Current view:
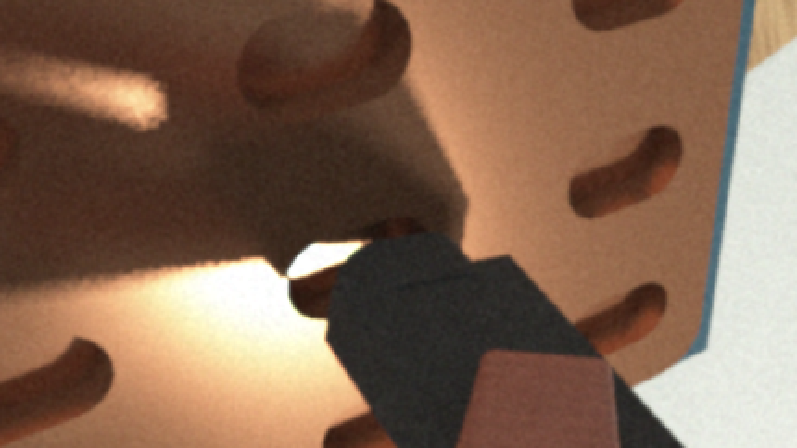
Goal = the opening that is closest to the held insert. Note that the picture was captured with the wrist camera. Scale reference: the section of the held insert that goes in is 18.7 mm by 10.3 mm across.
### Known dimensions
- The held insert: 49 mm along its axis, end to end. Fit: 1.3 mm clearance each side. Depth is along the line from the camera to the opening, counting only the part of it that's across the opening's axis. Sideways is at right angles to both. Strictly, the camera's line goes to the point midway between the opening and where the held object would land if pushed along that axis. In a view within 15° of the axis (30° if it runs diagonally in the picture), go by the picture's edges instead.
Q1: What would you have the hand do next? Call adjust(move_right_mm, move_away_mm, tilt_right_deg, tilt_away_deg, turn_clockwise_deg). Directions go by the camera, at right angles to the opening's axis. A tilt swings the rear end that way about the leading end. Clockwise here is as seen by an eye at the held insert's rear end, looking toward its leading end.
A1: adjust(-3.8, -2.3, 2, -6, -15)
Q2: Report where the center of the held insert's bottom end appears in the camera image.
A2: (396, 266)
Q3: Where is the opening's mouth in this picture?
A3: (361, 269)
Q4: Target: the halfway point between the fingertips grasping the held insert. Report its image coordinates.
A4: (541, 420)
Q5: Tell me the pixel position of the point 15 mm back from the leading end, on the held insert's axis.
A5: (451, 336)
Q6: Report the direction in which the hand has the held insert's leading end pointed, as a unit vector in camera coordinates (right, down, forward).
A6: [-0.54, -0.63, 0.56]
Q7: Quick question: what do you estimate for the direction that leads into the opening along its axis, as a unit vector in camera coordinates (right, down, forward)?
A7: [-0.53, -0.55, 0.65]
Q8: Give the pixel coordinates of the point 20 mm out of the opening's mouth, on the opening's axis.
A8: (431, 354)
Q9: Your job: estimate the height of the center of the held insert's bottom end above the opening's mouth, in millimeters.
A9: 1.2
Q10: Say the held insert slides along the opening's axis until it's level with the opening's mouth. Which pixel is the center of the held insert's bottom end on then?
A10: (392, 261)
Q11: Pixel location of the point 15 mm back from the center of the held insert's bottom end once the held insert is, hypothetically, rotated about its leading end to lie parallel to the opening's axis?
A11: (449, 327)
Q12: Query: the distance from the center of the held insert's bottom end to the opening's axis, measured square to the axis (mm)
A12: 4.5
